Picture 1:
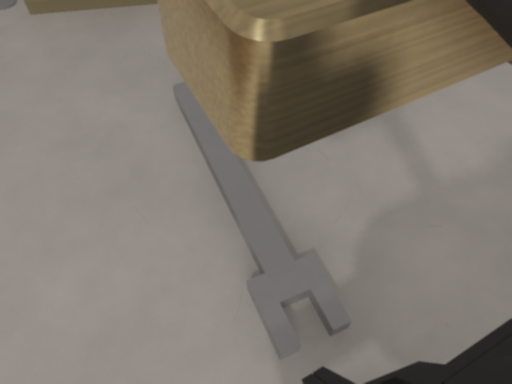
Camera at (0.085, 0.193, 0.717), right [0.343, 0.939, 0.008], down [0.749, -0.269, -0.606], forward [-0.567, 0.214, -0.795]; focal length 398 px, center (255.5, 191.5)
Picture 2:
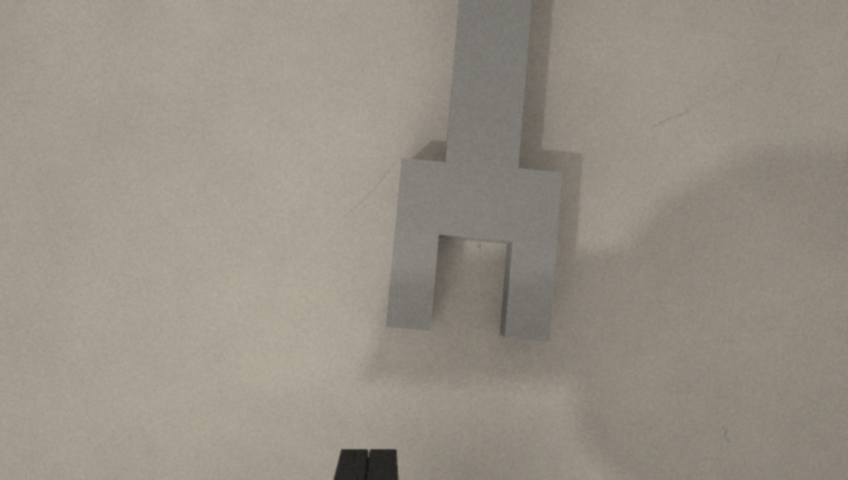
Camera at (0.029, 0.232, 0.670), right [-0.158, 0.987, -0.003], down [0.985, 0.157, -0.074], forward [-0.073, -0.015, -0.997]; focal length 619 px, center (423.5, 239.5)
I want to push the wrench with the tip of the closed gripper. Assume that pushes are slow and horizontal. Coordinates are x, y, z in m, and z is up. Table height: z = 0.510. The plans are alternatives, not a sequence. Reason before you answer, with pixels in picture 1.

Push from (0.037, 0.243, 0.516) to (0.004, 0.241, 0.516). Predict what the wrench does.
Center of mass: (240, 196)
Path: (314, 337) to (285, 281)
The line of the push goes through the center of mass.
That leaves almost no lever to turn it.
Answer: It slides along with almost no turn.

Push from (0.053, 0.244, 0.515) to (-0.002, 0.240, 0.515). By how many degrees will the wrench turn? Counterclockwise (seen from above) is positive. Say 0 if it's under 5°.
Center of mass: (240, 196)
Path: (331, 371) to (279, 272)
The line of the push goes through the center of mass.
That leaves almost no lever to turn it.
Answer: 0
